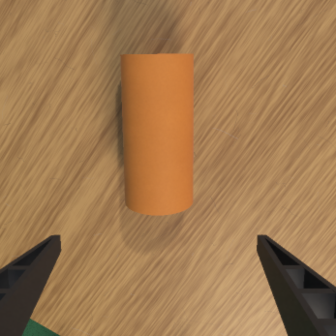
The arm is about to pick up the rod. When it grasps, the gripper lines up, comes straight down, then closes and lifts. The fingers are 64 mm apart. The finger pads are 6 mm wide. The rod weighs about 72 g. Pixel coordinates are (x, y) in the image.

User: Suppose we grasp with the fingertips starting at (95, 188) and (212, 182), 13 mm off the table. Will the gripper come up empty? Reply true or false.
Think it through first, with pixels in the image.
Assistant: Way in: clear.
The fingers overlap it by 23 mm from their tips.
Width at the pads: 36 mm
Once gripped, the pads press on it about 5° from head-on.
Weight: about 72 g
Center of mass: (158, 129), 32 mm horizontally from the middle of where it's gripped
The pads can hold that.
Answer: false
